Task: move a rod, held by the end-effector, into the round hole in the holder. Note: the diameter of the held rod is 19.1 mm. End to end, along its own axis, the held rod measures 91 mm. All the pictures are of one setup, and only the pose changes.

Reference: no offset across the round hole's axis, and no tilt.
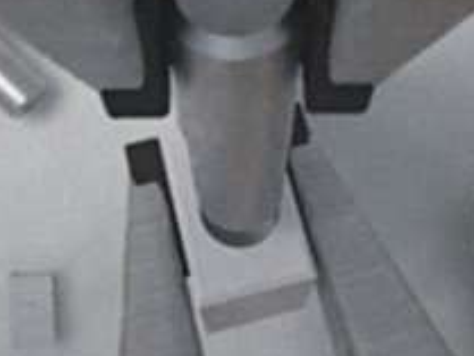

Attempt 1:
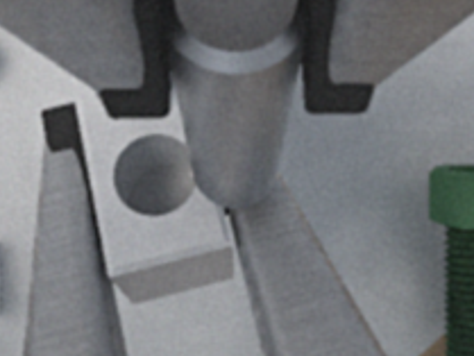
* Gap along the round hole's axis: 4 mm

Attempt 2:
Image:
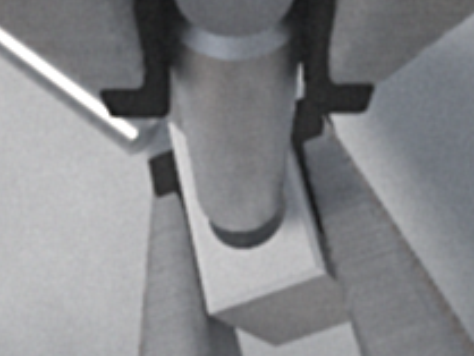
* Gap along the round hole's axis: 8 mm

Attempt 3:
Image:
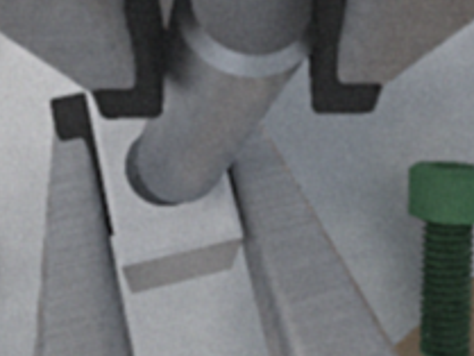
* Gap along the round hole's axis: 6 mm
